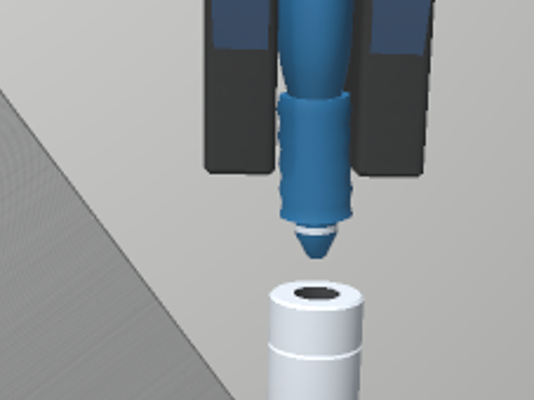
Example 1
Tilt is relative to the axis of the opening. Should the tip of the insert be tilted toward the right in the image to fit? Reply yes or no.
no

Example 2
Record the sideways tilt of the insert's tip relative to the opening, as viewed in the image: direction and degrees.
Right, 3°
